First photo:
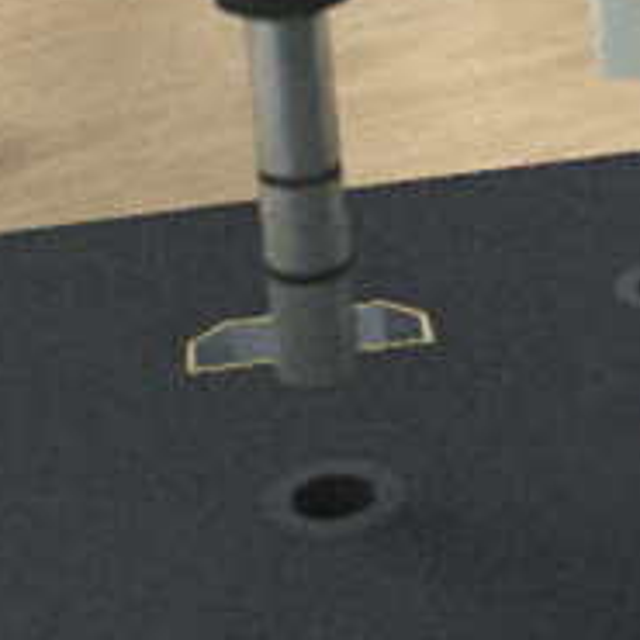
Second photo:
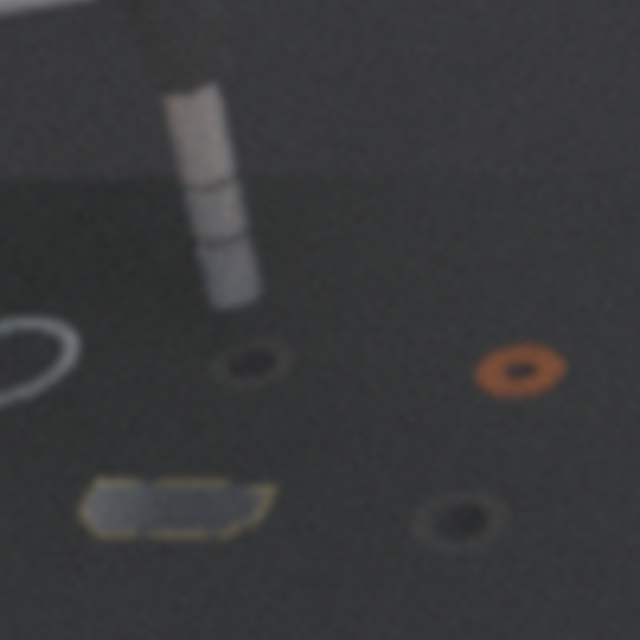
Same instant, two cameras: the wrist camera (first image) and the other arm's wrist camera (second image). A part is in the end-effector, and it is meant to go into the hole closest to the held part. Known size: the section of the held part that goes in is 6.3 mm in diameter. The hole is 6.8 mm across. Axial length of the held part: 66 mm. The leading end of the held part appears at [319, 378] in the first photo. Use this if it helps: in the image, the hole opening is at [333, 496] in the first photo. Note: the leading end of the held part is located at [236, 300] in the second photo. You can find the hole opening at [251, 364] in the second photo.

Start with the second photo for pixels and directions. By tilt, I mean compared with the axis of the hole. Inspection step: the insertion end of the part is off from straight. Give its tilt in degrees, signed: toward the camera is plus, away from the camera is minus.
3°

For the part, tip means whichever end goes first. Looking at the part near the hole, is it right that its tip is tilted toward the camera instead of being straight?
Yes

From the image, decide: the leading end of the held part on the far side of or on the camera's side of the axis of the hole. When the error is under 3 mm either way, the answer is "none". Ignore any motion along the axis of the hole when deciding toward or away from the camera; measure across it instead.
none

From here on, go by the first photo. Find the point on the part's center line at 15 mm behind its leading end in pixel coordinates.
[302, 191]

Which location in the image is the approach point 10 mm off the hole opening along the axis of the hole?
[318, 373]

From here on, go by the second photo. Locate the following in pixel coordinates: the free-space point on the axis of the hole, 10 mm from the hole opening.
[236, 297]

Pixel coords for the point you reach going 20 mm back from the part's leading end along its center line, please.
[204, 154]

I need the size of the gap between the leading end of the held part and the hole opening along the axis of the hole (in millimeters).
9.6

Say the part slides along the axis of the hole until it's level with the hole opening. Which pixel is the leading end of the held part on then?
[251, 364]

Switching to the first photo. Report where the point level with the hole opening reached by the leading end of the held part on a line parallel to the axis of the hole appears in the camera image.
[333, 496]

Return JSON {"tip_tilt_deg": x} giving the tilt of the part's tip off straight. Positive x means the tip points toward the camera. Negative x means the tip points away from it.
{"tip_tilt_deg": -3}
